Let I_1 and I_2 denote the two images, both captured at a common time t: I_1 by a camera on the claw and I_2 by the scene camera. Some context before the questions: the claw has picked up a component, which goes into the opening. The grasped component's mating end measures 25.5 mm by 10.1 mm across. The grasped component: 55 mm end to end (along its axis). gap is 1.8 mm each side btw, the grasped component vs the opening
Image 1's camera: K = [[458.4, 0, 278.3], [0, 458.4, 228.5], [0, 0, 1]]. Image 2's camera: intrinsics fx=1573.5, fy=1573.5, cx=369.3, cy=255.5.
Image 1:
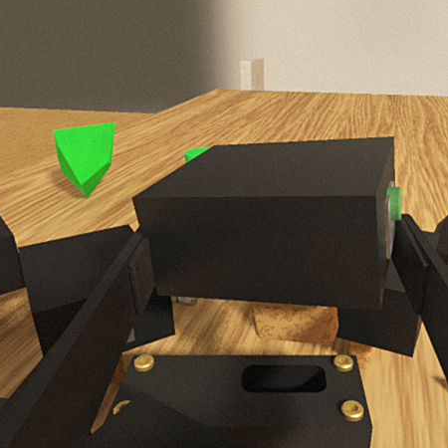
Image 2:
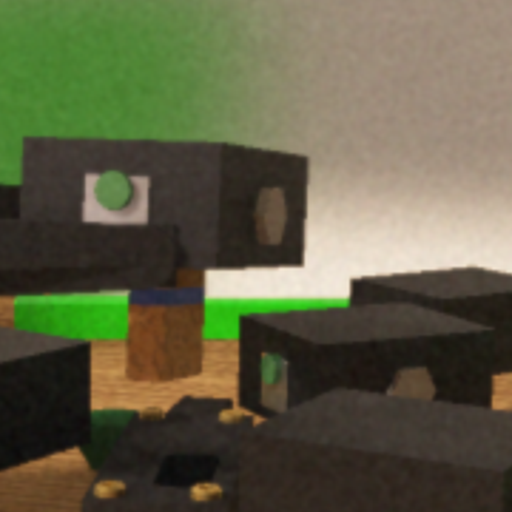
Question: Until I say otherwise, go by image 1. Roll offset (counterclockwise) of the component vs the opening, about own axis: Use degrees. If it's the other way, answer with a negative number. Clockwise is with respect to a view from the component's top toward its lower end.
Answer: -17.2

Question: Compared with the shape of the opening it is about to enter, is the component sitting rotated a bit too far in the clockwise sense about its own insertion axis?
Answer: Yes

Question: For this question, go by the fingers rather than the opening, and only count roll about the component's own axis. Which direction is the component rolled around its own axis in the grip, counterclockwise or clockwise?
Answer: Clockwise

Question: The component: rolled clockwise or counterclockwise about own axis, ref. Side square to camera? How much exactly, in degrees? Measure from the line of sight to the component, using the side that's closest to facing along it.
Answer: 19.7° clockwise

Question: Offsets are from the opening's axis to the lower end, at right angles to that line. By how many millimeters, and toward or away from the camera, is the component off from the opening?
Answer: 5.3 mm toward the camera.

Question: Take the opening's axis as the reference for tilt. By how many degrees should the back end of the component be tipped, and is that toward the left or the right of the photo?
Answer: 7.1°, toward the right.

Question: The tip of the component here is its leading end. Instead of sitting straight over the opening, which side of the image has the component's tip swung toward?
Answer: Right
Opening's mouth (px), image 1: (283,378)
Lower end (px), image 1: (296,331)
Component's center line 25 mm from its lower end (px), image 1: (287,262)
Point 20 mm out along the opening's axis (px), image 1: (284,330)
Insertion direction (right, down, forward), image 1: [0.00, 0.91, 0.42]
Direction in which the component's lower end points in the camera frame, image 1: [0.12, 0.91, 0.40]
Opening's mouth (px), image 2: (187,469)
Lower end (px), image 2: (164,377)
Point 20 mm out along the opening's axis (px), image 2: (188,389)
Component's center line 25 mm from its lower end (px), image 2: (168,271)
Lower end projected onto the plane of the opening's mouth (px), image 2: (163,473)
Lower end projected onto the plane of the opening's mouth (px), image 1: (295,389)

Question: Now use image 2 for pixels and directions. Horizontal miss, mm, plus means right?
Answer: -5.8 mm

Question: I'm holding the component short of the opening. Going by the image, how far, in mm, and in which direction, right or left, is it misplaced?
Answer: 5.8 mm, left
